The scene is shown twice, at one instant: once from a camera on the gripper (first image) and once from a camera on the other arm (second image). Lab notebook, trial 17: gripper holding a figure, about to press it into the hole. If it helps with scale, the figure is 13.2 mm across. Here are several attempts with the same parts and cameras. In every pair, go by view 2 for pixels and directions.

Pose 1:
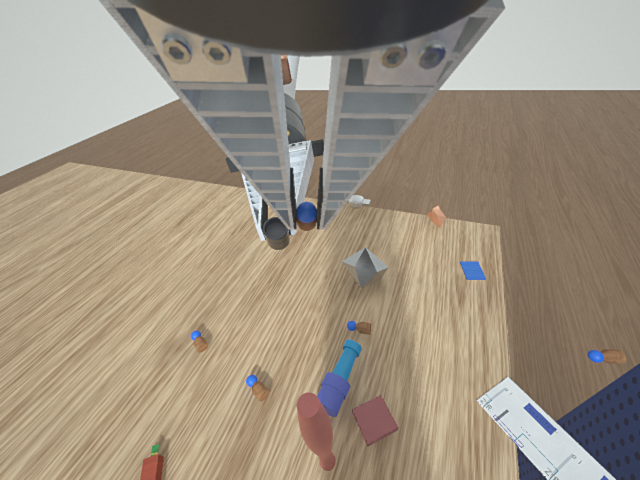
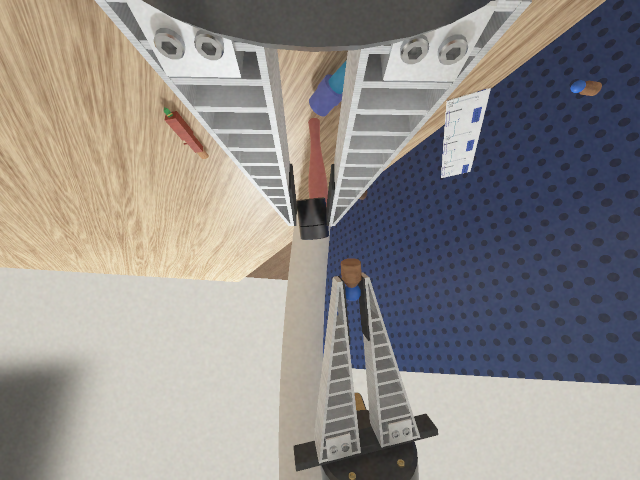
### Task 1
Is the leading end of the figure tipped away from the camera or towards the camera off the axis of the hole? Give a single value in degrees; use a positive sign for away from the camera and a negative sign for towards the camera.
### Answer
-11
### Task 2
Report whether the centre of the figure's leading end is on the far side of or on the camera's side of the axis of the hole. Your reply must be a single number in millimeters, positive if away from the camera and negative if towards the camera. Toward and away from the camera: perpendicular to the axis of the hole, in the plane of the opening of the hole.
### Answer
8
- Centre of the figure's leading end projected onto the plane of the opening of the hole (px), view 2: (347, 232)
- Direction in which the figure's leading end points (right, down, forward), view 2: [-0.08, -0.94, -0.33]

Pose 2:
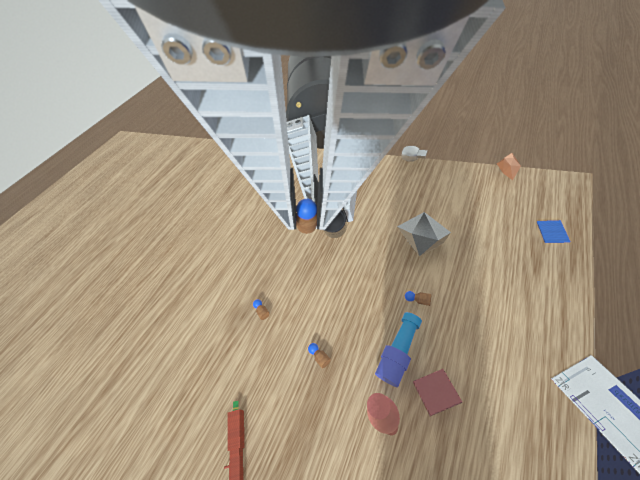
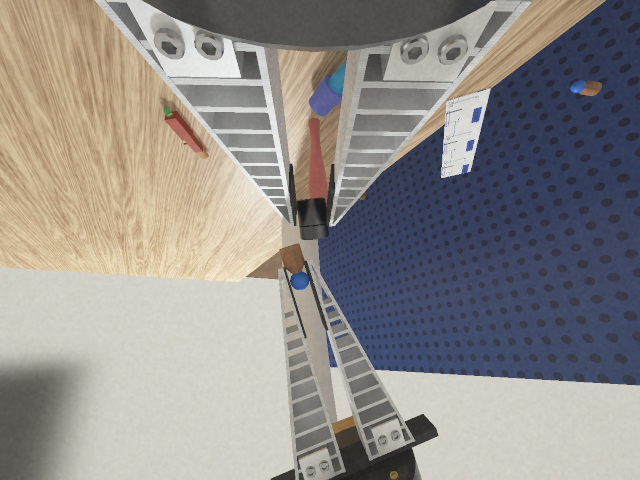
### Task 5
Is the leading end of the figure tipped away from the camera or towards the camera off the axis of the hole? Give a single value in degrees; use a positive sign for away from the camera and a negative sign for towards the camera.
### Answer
10
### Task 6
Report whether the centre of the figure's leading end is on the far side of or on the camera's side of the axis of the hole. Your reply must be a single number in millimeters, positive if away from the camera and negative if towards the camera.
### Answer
2
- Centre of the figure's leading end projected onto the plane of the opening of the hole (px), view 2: (288, 240)
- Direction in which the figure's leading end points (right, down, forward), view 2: [-0.30, -0.95, 0.03]

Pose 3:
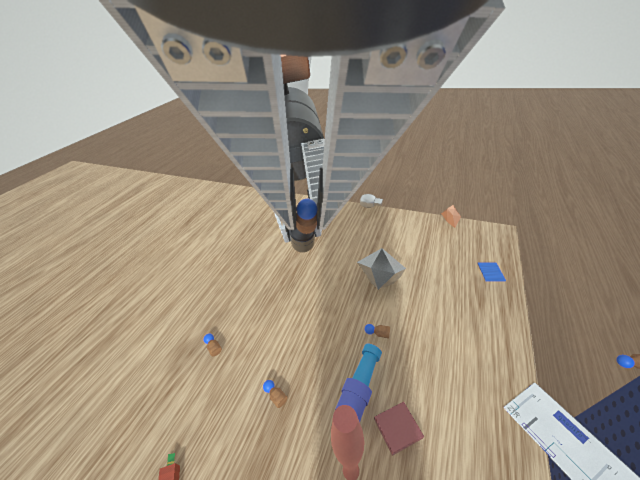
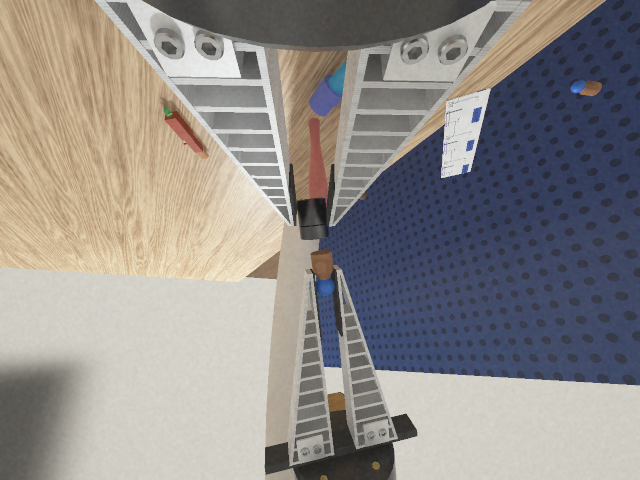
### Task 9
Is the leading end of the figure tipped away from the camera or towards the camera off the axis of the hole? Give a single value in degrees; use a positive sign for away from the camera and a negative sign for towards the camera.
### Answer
0
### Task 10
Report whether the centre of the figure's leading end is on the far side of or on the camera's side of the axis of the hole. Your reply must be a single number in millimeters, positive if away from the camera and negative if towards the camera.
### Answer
1
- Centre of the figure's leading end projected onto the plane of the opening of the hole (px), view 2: (319, 236)
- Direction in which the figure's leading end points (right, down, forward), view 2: [-0.12, -0.98, -0.15]

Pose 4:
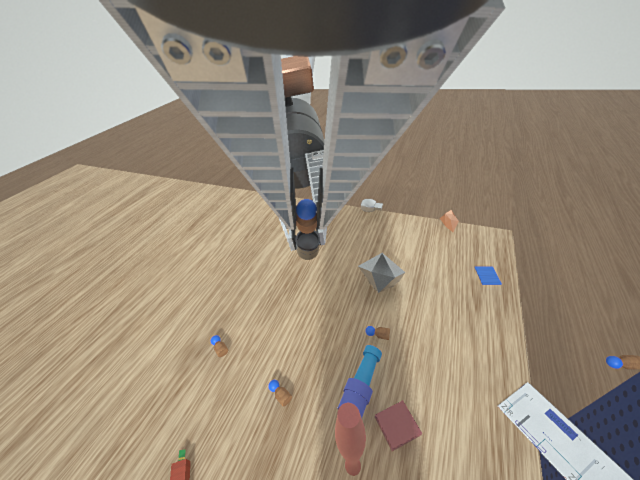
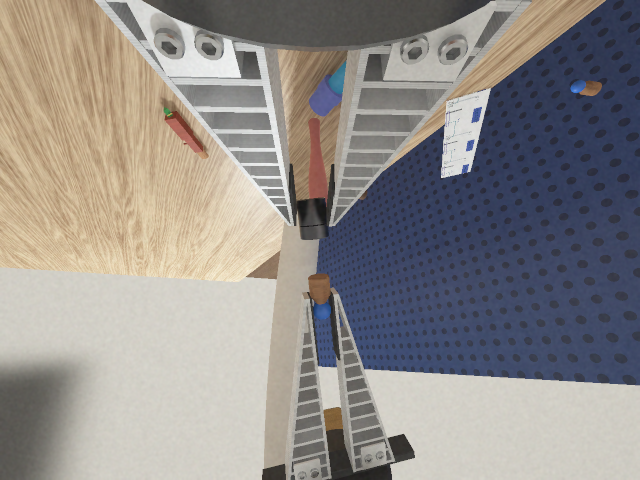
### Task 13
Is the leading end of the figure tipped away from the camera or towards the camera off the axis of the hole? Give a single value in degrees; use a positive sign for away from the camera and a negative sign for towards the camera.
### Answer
-1
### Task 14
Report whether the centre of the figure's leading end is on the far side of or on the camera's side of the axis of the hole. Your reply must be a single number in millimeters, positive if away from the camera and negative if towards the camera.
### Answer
-2
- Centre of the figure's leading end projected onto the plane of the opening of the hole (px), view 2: (314, 238)
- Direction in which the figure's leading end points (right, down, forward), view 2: [-0.10, -0.98, -0.16]

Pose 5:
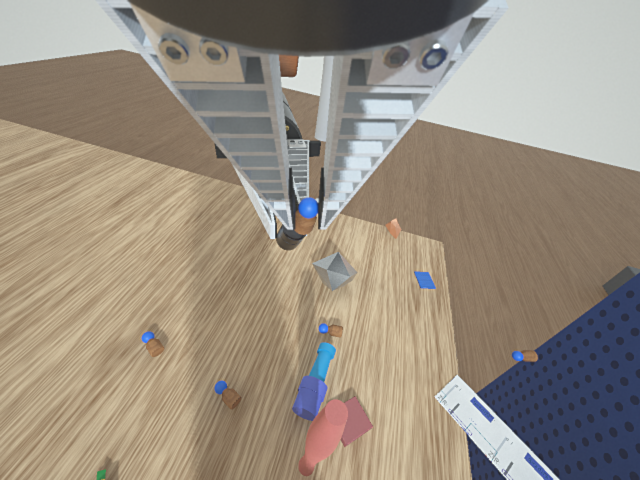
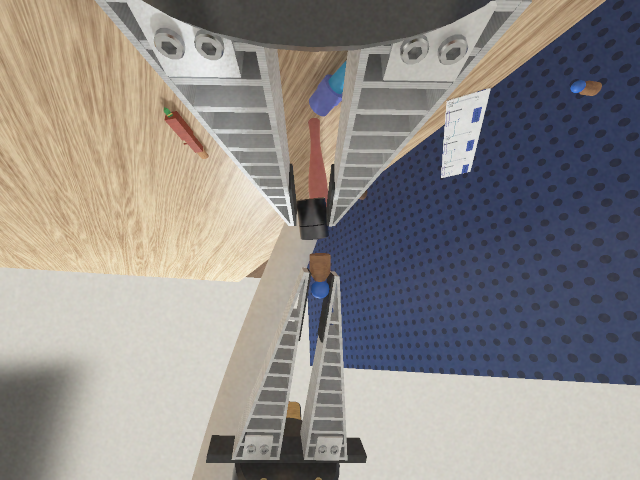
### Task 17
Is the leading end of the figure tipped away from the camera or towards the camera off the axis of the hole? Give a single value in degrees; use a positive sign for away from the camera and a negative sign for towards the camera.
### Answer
6
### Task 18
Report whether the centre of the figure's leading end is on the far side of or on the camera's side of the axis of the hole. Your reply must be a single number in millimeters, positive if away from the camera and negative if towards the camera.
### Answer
3
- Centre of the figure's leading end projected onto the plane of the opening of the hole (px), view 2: (317, 236)
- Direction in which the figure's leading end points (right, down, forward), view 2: [-0.01, -1.00, -0.04]
